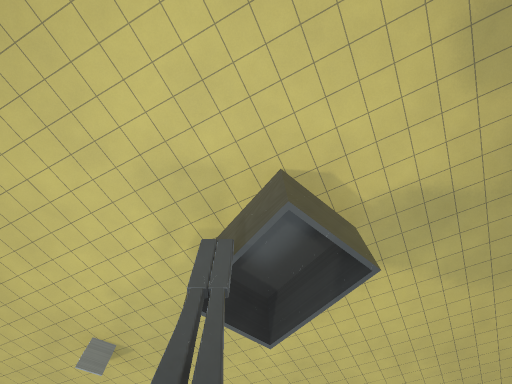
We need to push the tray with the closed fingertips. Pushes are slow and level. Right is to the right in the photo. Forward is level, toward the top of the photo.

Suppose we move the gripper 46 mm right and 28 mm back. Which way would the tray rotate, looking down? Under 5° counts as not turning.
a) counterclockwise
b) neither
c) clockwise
c

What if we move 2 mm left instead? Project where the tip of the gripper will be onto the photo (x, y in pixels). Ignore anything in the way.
[215, 243]
